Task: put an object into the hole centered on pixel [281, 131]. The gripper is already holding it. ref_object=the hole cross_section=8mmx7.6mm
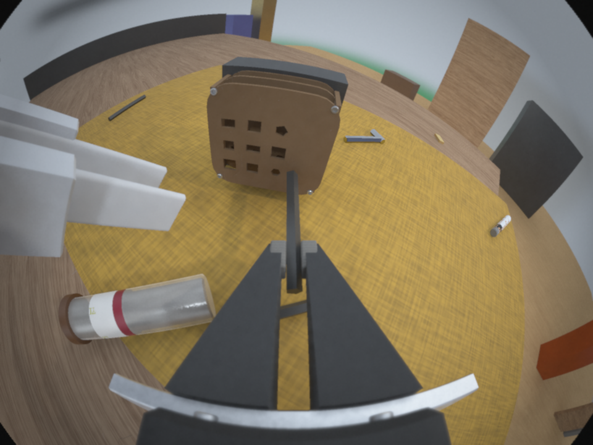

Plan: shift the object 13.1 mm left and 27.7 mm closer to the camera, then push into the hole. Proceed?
No. Tilt the object's tail end 8° left, pivoting on its tip. Roll it 9° clockwise, as seen from its tail end. Then make that move, and push it straight in.
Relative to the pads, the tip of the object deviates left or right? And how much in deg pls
Left, 1°
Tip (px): x=291, y=174
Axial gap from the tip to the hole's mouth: 4.7 mm
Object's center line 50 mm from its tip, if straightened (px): x=279, y=236
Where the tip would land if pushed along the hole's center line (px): x=292, y=170
